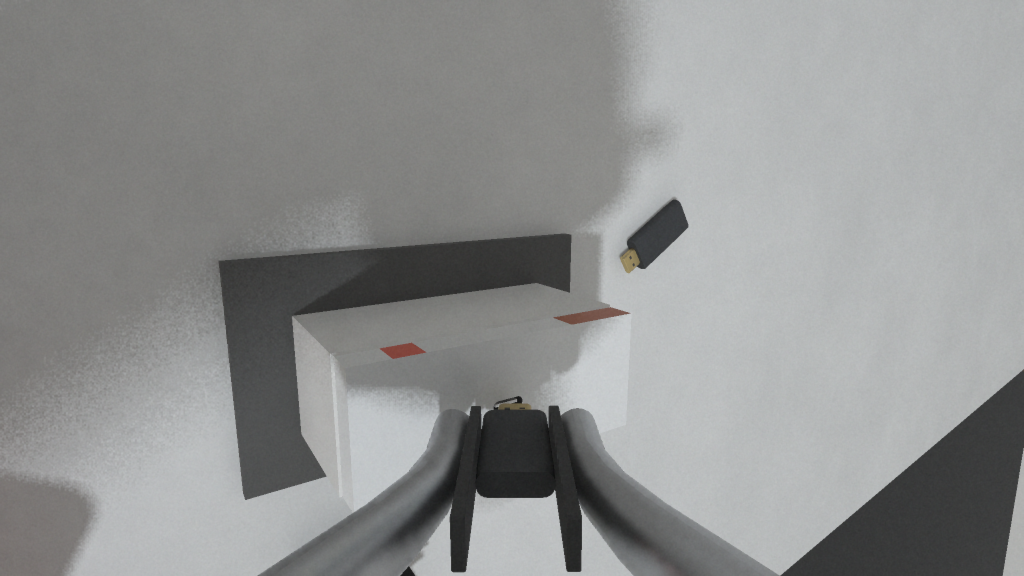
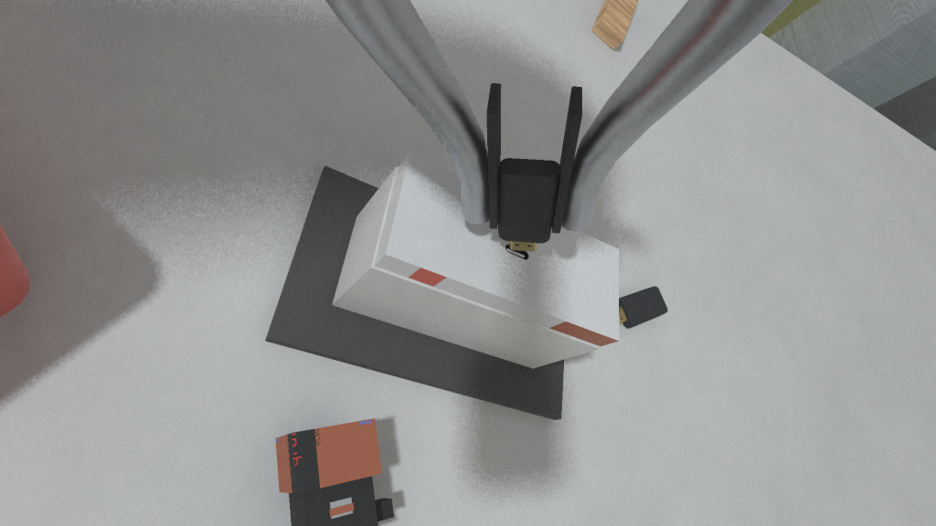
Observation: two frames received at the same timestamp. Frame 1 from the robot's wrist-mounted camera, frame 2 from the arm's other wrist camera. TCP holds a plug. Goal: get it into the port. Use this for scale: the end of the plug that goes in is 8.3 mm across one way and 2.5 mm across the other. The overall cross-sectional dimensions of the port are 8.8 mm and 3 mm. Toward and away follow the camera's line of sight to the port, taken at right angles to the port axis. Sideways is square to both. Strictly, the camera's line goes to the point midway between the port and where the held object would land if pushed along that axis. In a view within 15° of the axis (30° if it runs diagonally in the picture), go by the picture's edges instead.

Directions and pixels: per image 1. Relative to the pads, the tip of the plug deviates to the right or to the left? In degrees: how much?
0 degrees

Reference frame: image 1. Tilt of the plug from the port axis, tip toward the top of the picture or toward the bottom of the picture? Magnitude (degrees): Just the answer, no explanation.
18 degrees up

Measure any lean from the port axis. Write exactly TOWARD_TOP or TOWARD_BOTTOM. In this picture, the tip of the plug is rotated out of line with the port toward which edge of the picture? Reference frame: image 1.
TOWARD_TOP

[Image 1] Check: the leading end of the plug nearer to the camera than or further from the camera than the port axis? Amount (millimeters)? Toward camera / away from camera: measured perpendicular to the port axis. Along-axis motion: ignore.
0 mm

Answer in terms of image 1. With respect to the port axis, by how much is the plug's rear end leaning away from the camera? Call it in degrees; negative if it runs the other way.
-28

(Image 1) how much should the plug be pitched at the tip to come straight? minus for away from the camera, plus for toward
+28°
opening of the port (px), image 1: (508,404)
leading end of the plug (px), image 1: (514,408)
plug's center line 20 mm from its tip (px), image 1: (515,444)
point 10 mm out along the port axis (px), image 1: (530,419)
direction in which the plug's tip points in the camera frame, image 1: [0.01, -0.16, 0.99]
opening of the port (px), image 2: (517,252)
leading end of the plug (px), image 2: (523,247)
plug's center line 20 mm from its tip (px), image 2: (526,208)
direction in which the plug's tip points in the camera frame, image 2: [0.06, 0.51, 0.86]
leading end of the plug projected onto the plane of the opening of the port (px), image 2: (517,251)
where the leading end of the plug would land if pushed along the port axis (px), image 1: (508,403)
